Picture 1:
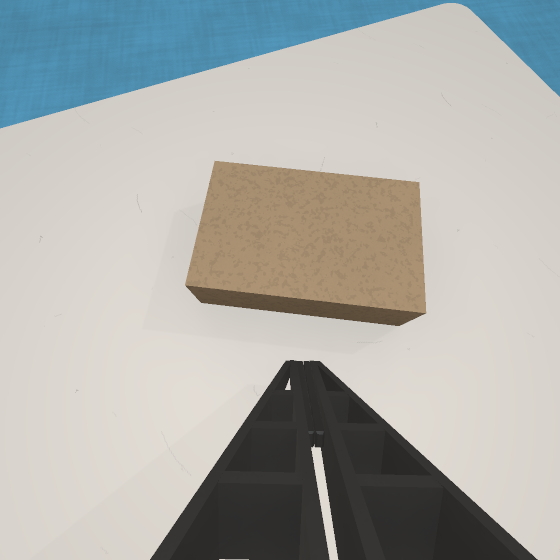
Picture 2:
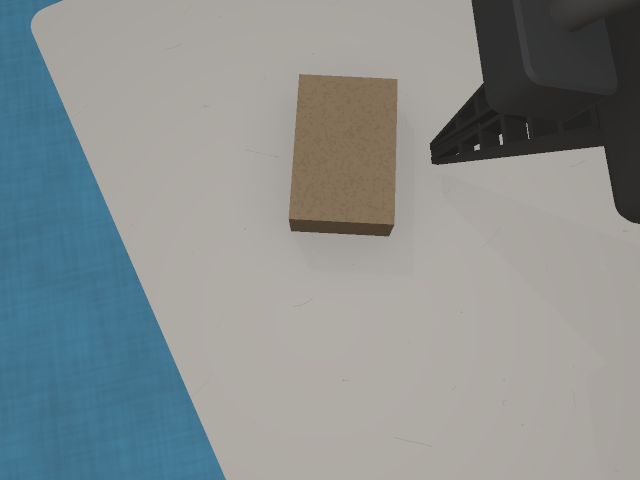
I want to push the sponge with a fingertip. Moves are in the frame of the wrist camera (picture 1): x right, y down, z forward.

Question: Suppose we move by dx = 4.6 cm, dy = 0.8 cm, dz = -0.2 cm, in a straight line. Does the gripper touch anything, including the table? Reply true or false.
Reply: false

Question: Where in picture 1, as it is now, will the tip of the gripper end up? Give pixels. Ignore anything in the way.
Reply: (427, 390)
